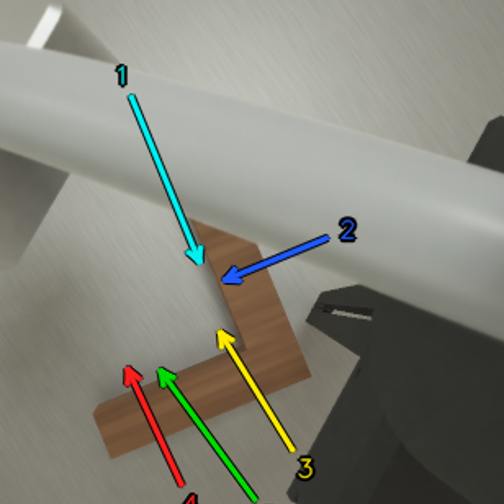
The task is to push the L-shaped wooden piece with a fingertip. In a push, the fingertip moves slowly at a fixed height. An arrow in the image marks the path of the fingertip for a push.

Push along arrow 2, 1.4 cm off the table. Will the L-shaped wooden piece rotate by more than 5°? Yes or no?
Yes
